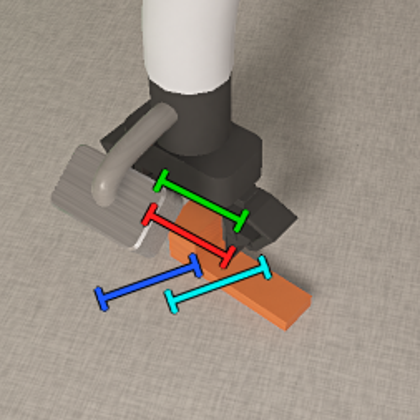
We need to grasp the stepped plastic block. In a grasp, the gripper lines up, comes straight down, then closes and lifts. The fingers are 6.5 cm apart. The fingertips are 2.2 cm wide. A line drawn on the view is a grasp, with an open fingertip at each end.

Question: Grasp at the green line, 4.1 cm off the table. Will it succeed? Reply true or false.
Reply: false
